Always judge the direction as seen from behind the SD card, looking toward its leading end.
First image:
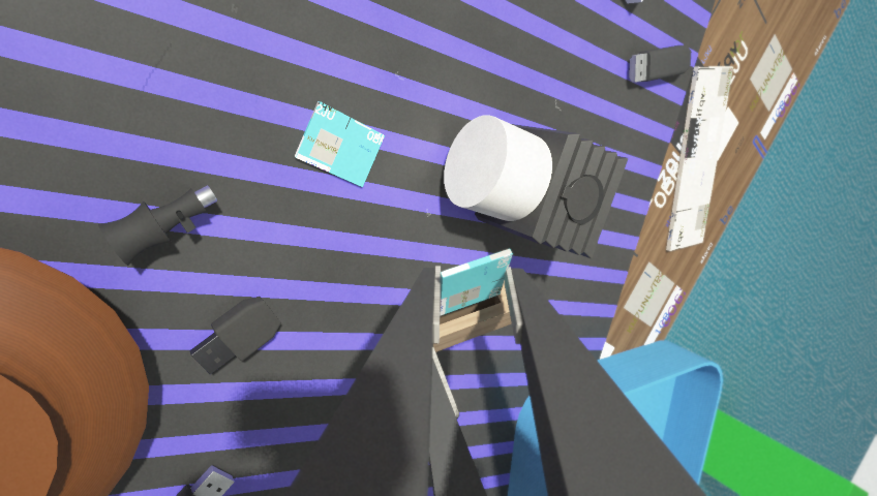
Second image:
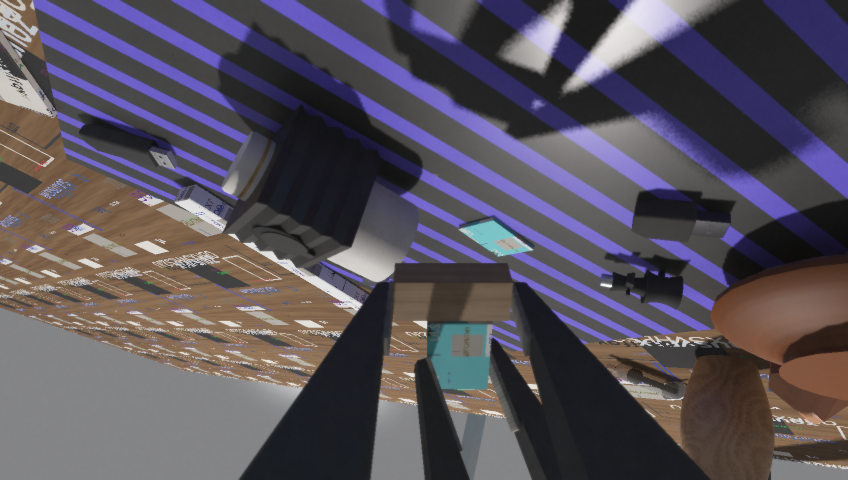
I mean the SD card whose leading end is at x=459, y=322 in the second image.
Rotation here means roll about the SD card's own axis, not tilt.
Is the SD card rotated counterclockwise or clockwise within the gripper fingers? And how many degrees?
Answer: counterclockwise, 22°
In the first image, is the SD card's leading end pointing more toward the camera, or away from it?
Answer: away
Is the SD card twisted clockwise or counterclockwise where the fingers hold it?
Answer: counterclockwise
